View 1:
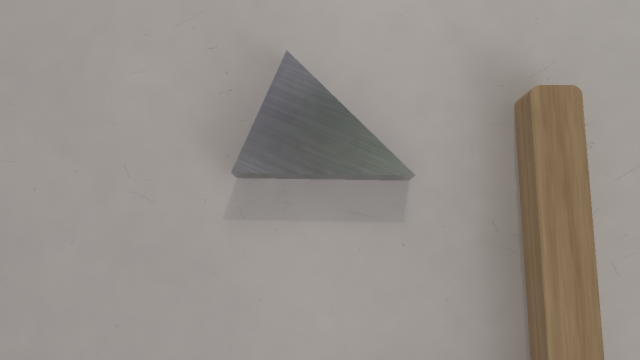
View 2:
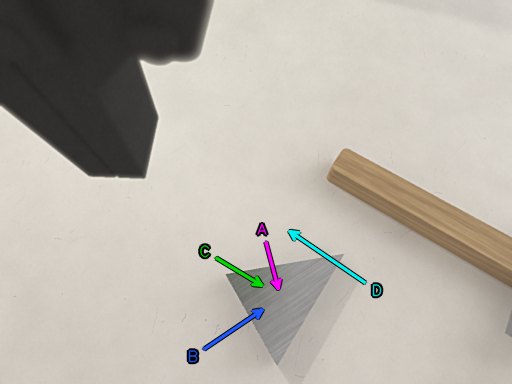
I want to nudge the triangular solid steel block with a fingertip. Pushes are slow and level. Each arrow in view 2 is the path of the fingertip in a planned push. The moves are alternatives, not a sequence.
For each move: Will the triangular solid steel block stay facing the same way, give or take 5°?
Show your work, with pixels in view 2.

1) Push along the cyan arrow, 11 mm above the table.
Center of mass: [282, 295]
Path: [364, 282] to [290, 231]
Looking along the push, its line passes 41 mm right of the center of mass.
Pushing on the right turns it counterclockwise.
Answer: No.

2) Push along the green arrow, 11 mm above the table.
Center of mass: [282, 295]
Path: [216, 258] to [261, 285]
Looking along the push, its line passes 1 mm right of the center of mass.
The fingertip meets that side 50° from head-on, so it slides along it, and the force ends up right of the center of mass.
That turns it counterclockwise.
Answer: No.
